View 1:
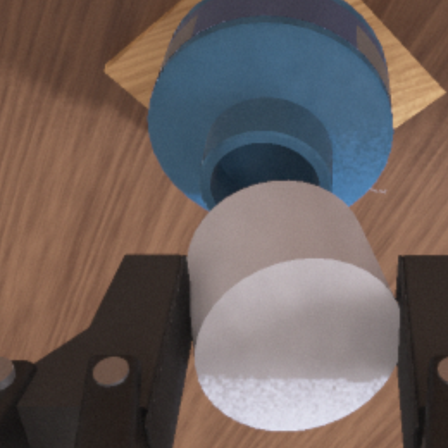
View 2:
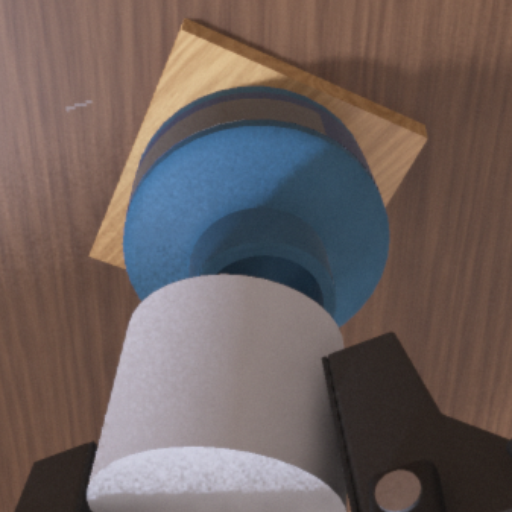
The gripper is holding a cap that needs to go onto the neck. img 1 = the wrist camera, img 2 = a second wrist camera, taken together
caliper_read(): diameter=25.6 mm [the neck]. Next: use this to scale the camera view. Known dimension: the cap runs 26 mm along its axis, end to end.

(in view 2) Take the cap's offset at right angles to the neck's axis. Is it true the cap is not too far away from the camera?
Yes

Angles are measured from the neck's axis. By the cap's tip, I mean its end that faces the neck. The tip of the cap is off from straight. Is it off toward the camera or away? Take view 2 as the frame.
toward

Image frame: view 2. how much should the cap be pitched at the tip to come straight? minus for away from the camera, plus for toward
-13.8°

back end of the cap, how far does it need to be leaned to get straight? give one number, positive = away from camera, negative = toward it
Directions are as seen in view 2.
-13.8°

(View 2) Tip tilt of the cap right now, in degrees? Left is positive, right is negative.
-7.4°

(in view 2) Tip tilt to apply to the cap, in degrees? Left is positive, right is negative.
+7.4°

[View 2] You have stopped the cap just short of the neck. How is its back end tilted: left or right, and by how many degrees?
Left, 7.4°

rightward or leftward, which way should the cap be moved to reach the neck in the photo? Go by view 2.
rightward
